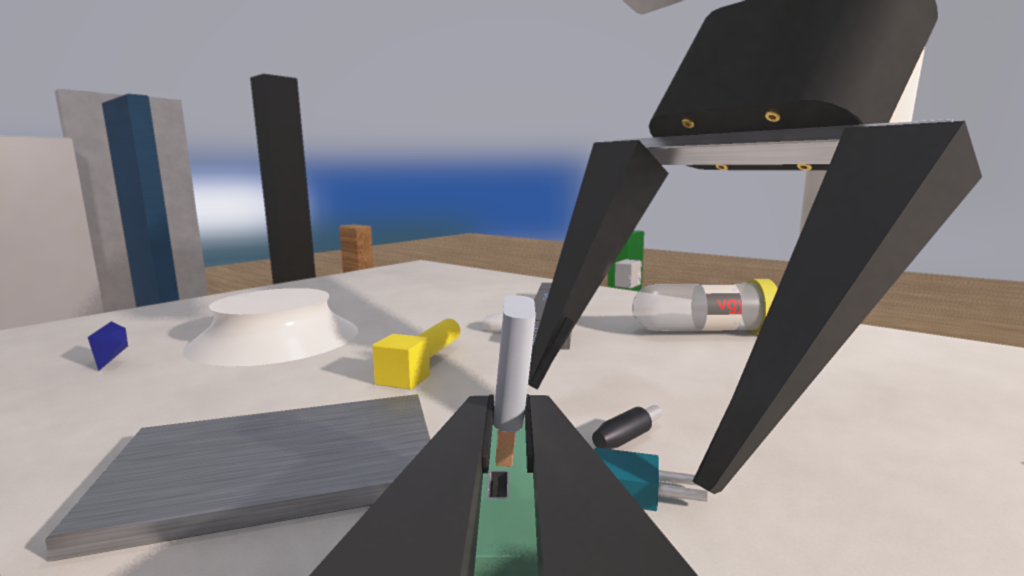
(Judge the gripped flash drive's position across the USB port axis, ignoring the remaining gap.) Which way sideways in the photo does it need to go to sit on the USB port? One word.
left
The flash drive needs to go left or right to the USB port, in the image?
Left
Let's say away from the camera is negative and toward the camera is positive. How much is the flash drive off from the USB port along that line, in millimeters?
+2 mm
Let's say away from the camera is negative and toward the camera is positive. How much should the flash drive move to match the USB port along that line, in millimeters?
-2 mm
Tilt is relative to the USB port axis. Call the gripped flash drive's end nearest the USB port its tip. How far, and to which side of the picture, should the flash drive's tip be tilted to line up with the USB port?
6° to the right
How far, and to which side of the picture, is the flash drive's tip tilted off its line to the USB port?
6° to the left
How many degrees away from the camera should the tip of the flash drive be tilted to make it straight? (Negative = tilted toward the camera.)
-4°
